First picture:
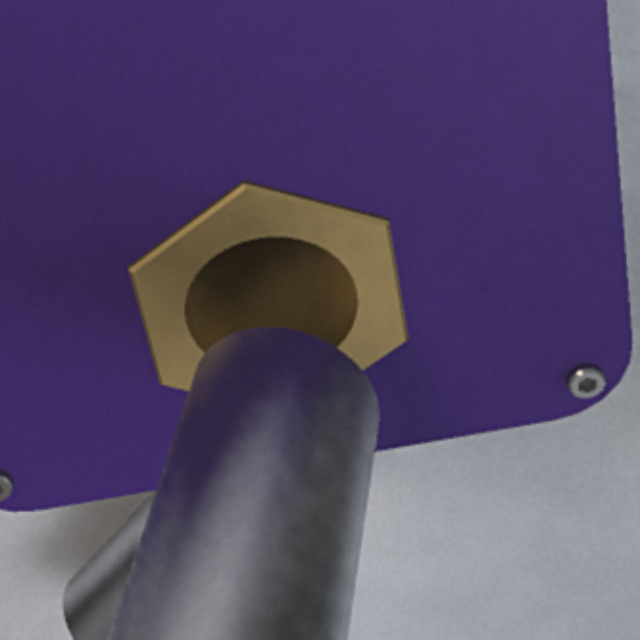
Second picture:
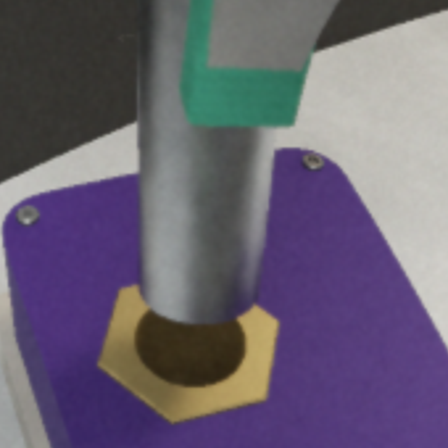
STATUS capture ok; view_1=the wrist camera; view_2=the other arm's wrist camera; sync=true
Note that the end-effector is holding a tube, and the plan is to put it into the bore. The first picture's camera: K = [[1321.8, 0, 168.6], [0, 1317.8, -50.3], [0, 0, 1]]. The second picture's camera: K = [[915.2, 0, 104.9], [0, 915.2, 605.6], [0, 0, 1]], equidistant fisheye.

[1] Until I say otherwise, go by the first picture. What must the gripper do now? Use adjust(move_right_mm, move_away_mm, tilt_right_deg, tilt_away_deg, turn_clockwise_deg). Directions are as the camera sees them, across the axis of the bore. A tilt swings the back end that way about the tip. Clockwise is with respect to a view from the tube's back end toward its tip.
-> adjust(0.1, 0.0, 16, 2, 0)
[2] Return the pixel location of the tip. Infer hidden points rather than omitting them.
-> (284, 402)
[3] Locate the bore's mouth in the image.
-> (271, 307)
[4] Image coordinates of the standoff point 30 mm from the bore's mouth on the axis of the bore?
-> (307, 546)
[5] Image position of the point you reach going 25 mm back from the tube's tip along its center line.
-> (231, 631)
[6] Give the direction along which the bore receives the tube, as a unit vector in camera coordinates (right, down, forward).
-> [-0.03, -0.41, 0.91]
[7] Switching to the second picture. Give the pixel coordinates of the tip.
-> (198, 287)
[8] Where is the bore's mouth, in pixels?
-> (190, 340)
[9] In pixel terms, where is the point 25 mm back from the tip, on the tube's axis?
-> (206, 136)
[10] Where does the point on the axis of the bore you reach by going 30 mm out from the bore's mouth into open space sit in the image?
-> (210, 212)
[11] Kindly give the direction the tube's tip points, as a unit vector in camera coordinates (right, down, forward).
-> [0.03, 0.56, 0.83]
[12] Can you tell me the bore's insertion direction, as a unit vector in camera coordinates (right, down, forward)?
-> [-0.01, 0.32, 0.95]
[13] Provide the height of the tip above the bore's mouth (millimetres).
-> 13.5 mm
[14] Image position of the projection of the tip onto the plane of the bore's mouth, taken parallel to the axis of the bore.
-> (190, 339)
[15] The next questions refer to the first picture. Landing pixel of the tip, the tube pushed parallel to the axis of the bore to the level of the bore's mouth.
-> (270, 307)
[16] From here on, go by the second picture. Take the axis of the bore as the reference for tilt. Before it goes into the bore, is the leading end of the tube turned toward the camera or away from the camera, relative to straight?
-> toward
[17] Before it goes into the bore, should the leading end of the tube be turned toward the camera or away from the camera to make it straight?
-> away
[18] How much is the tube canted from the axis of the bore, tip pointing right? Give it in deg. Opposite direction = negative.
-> 4.5
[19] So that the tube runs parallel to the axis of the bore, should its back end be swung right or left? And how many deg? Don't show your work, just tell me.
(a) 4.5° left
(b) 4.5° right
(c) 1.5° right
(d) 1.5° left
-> b
